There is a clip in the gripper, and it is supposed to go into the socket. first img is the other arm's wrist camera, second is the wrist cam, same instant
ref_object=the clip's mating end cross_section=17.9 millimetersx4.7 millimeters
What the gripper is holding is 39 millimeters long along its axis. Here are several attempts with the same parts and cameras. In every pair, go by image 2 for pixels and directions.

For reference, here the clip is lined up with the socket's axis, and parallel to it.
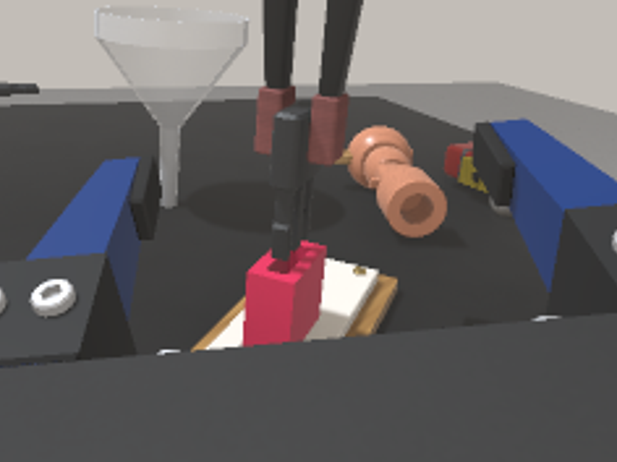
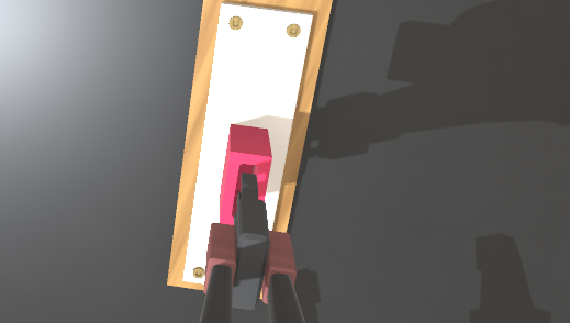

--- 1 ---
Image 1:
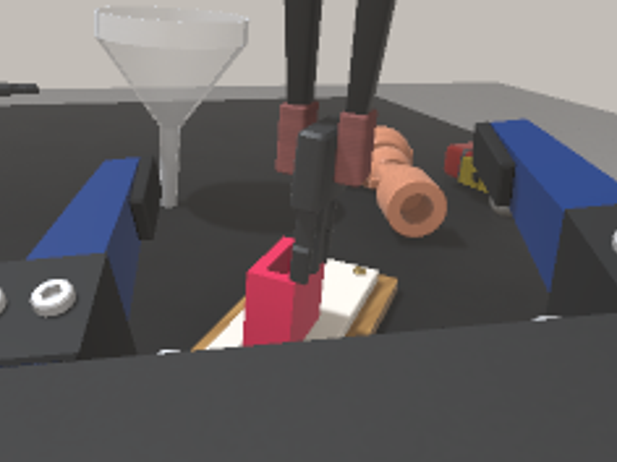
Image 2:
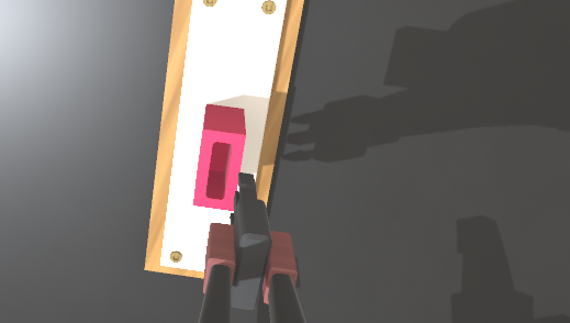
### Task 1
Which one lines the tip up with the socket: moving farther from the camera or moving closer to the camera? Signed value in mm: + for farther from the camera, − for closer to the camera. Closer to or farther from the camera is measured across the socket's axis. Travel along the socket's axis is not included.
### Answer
-7.9
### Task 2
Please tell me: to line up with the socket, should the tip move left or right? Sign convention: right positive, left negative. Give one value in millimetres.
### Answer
-6.9
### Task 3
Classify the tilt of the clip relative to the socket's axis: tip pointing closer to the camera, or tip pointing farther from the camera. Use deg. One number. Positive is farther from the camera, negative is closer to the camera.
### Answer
0
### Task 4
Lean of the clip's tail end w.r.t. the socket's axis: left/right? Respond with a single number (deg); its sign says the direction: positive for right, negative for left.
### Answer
+2
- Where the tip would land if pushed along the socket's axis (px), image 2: (241, 194)
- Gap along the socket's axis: 1.3 mm

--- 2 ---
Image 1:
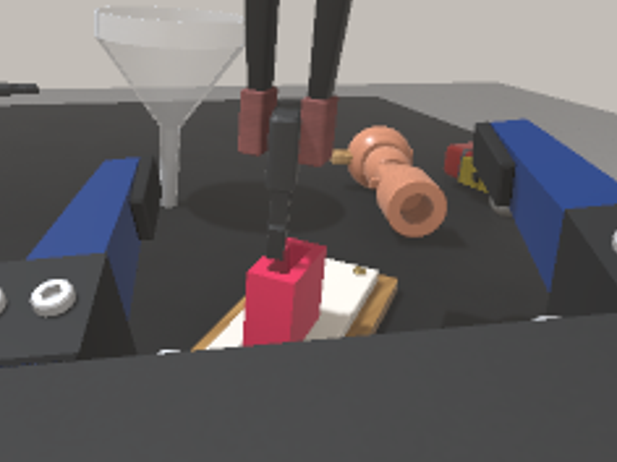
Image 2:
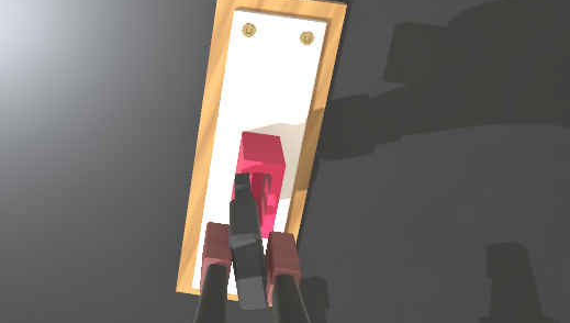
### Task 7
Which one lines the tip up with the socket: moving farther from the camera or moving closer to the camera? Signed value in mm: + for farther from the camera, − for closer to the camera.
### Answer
+2.5
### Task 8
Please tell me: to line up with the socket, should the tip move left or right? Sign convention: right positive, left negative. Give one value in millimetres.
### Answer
+3.8
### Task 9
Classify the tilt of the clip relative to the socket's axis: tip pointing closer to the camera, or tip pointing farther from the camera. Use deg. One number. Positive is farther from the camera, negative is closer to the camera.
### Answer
0
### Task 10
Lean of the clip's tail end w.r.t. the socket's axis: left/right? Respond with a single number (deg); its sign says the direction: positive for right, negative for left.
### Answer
0
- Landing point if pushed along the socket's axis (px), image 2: (245, 193)
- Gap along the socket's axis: 1.7 mm

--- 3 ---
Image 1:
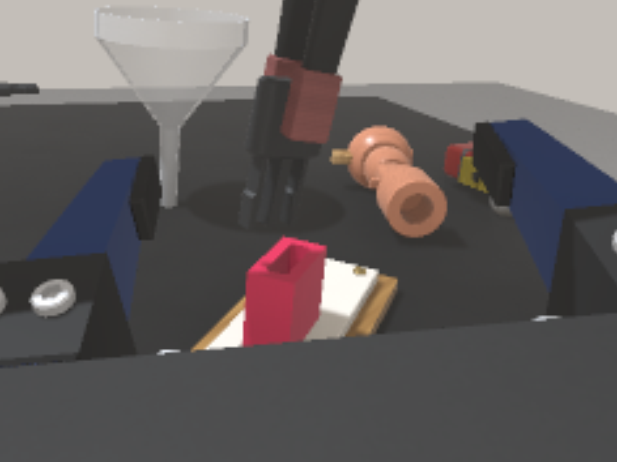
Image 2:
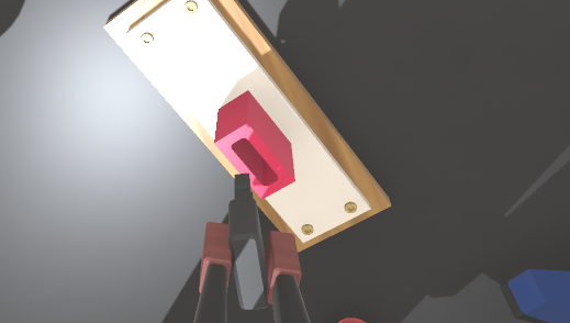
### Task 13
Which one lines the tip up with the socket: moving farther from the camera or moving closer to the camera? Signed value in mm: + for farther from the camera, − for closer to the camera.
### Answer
-6.2
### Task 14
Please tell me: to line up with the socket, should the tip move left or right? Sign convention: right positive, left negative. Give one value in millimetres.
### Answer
+2.8
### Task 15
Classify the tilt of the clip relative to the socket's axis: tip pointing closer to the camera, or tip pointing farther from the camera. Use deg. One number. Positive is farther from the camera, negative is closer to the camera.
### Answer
+8
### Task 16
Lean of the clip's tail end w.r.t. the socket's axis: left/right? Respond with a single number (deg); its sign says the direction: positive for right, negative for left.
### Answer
+2
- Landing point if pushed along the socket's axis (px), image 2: (246, 178)
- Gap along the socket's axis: 9.8 mm
